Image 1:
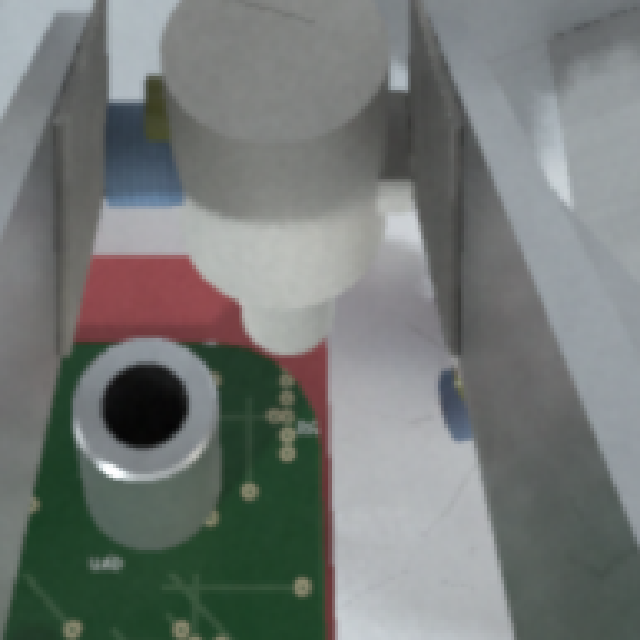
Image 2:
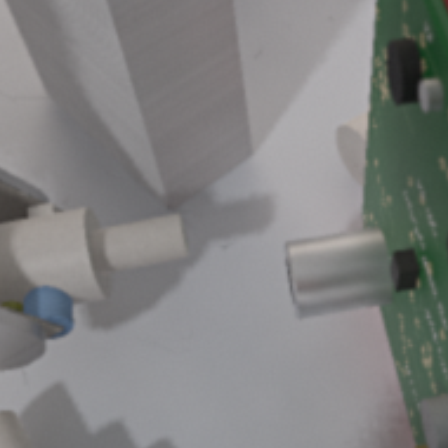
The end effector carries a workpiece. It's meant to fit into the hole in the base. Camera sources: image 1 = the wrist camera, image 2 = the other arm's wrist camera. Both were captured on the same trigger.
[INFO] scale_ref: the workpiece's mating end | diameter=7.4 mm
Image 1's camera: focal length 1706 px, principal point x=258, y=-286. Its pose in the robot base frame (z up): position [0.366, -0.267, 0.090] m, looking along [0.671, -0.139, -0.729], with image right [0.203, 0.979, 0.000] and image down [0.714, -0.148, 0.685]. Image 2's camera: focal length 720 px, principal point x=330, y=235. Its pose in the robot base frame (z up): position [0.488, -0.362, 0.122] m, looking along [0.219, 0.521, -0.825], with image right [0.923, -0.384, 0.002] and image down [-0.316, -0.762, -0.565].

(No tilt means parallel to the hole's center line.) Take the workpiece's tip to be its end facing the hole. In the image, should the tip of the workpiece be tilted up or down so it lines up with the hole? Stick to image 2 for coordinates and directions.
down
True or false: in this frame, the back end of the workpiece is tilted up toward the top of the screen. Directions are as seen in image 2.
False
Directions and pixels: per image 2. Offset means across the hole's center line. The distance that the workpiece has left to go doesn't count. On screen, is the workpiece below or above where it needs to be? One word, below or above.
above
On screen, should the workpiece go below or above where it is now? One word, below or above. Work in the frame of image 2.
below
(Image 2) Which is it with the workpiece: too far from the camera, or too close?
Too far from the camera, 6.8 mm.
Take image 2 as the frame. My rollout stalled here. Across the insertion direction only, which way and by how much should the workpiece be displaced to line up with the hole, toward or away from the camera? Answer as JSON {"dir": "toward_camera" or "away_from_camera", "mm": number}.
{"dir": "toward_camera", "mm": 6.8}
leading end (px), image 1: x=288, y=313
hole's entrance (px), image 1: x=145, y=405
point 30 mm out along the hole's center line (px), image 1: x=126, y=221
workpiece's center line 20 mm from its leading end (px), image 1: x=280, y=169
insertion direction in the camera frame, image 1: [0.00, 0.73, 0.68]
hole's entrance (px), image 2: x=290, y=280
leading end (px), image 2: x=184, y=234
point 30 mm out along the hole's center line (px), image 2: x=97, y=312
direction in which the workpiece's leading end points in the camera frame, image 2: [0.97, -0.20, 0.10]
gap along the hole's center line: 15.7 mm
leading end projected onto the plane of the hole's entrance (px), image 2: x=278, y=220
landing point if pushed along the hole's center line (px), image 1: x=286, y=403
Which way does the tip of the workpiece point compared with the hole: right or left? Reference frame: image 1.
Right
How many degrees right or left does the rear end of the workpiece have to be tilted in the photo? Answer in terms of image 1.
2° right.
